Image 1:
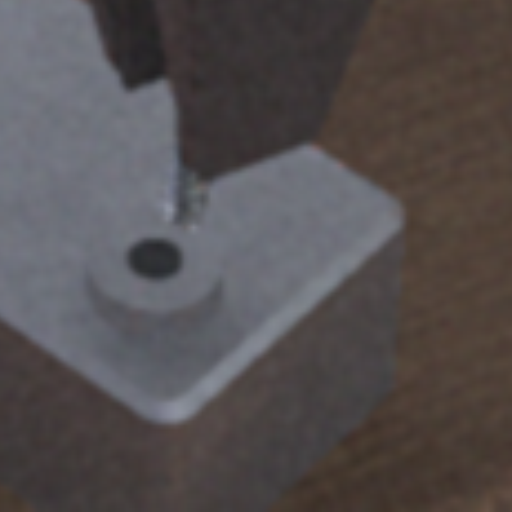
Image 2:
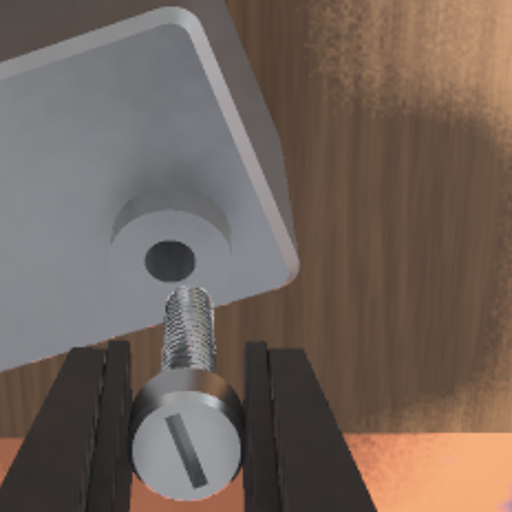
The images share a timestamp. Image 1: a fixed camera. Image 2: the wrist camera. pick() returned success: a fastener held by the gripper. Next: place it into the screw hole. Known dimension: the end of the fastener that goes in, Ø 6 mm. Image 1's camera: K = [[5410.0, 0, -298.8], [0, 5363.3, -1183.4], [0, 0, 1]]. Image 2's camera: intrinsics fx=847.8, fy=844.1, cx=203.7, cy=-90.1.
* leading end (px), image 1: (180, 213)
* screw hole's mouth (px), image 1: (155, 258)
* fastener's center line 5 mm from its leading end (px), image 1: (188, 181)
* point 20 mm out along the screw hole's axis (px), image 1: (157, 142)
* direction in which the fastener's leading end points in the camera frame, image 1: [-0.16, 0.87, 0.46]
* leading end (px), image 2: (189, 305)
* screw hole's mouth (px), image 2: (170, 261)
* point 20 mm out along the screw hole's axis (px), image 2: (163, 387)
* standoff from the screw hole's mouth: 9.7 mm
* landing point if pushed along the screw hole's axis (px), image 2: (190, 251)
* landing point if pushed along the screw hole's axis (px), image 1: (178, 269)

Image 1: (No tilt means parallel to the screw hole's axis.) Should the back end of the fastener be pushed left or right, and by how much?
Left, 10°

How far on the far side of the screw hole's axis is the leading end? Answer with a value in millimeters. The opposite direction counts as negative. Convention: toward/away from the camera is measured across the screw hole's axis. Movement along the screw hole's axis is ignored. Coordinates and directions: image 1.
-1.5

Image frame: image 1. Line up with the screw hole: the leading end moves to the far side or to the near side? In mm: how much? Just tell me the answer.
1.5 mm to the far side

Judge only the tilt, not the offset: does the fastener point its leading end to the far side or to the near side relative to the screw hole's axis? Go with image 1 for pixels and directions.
near side

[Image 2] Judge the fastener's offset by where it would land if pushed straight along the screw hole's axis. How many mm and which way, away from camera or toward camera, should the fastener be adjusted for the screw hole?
1.8 mm away from the camera.
